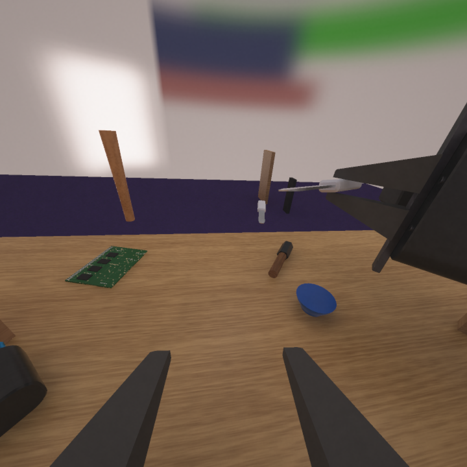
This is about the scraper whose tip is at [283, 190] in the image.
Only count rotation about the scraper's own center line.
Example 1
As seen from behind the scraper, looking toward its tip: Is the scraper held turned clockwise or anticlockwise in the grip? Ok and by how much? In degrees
14° clockwise
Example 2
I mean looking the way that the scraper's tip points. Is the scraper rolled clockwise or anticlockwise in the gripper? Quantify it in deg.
14° clockwise
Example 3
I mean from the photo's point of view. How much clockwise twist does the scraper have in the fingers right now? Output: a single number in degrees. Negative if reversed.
-14
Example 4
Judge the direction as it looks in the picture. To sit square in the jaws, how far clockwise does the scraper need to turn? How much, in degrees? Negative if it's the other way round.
+14
